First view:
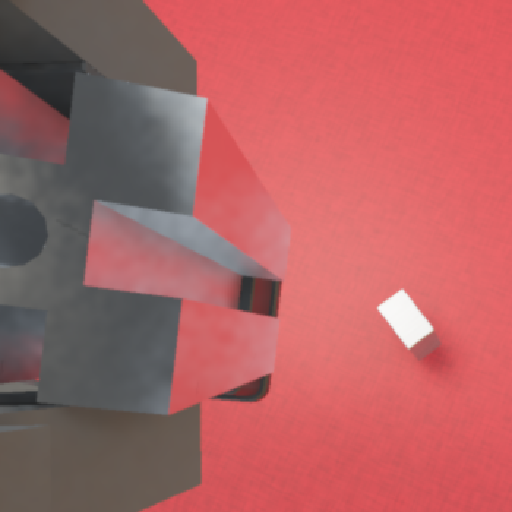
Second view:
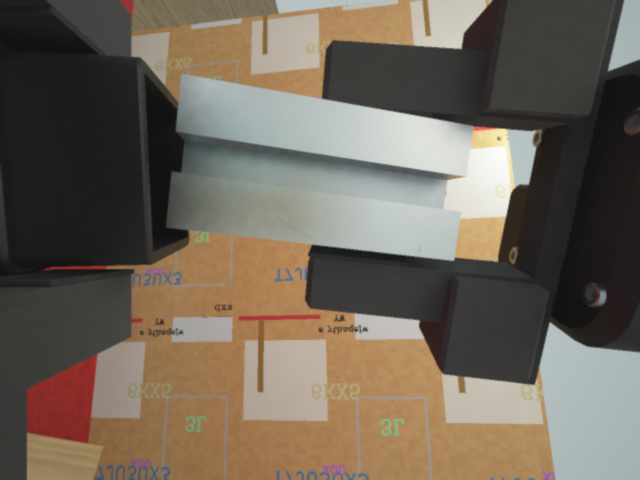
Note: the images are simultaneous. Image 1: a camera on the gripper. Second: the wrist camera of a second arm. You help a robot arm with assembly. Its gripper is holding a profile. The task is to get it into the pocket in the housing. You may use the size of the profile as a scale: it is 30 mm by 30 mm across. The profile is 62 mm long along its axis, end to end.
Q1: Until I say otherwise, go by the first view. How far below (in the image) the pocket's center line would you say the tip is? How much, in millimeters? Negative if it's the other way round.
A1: -2

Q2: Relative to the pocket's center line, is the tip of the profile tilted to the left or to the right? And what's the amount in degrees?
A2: right, 1°

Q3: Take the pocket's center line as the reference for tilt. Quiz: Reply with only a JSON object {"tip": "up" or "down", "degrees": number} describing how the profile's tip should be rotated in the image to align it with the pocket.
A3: {"tip": "down", "degrees": 7}

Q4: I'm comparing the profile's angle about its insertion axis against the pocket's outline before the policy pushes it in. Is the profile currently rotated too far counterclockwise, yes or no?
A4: No.

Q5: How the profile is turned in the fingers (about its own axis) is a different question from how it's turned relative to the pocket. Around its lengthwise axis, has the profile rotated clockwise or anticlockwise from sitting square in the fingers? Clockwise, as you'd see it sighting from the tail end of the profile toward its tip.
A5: clockwise

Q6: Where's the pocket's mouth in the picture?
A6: [159, 301]

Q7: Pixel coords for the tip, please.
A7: [205, 289]

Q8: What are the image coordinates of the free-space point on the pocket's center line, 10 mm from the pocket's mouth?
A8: [140, 291]

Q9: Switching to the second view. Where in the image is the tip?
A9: [188, 162]

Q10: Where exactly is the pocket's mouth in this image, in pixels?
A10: [170, 172]

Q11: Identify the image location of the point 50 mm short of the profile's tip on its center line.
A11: [389, 191]

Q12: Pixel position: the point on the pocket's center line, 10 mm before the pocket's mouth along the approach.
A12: [218, 172]

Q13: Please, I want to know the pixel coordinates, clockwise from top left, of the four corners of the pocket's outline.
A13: [144, 72], [183, 116], [187, 237], [152, 251]

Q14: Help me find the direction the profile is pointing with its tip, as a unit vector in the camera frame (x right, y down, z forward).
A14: [-0.98, -0.11, -0.16]

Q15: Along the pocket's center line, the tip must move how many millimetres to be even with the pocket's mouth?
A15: 2 mm

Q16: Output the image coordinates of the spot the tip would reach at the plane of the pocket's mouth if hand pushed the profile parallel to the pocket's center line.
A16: [179, 162]

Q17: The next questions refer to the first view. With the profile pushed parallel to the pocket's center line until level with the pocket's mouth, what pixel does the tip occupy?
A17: [208, 291]

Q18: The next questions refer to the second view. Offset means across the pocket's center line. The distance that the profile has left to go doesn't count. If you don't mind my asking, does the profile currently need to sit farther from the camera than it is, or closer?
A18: closer
